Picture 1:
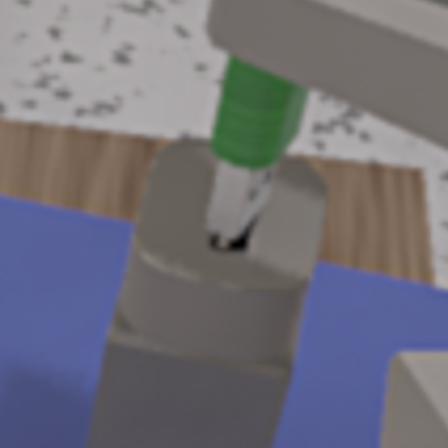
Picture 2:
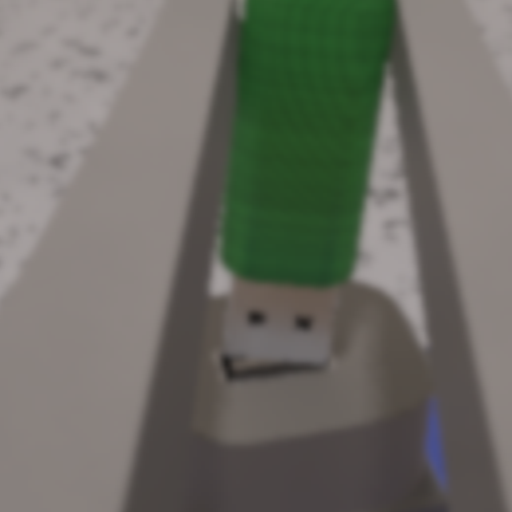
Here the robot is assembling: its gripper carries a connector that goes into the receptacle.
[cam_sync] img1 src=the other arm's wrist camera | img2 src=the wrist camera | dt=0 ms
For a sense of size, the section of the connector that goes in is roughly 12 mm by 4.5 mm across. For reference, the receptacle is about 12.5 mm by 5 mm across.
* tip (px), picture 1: [237, 213]
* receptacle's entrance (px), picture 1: [234, 222]
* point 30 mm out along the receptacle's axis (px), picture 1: [276, 42]
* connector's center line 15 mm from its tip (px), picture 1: [258, 122]
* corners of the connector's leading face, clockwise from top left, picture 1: [239, 187], [269, 198], [234, 241], [204, 229]
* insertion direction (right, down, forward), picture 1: [-0.05, 0.69, 0.72]
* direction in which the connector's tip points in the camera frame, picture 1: [-0.07, 0.75, 0.66]
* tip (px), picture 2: [275, 348]
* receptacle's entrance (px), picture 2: [274, 358]
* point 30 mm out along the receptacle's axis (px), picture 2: [282, 133]
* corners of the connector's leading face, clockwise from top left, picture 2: [225, 330], [326, 340], [326, 366], [222, 356]
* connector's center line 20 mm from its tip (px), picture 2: [294, 200]
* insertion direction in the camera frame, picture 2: [-0.04, 0.93, 0.38]
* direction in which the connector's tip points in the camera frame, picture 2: [-0.12, 0.93, 0.35]
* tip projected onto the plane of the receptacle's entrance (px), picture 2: [275, 358]
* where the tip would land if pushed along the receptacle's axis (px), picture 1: [235, 222]
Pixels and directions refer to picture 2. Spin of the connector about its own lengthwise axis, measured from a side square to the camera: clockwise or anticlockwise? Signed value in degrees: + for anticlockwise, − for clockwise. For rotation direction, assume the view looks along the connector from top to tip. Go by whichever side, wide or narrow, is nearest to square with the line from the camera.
3.1
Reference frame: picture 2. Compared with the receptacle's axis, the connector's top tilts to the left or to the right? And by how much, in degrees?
4.3° right
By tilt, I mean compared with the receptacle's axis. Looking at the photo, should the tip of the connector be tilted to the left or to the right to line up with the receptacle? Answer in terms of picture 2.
To the right.
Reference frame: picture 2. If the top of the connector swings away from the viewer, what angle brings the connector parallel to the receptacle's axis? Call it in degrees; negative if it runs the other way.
-1.3
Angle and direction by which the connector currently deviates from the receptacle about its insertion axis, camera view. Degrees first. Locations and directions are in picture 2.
15.8° clockwise
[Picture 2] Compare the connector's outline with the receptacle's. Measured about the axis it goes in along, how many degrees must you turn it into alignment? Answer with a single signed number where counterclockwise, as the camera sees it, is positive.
+15.8 degrees
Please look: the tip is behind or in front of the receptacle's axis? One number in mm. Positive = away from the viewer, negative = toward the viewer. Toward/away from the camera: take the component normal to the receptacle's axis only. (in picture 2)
0.0
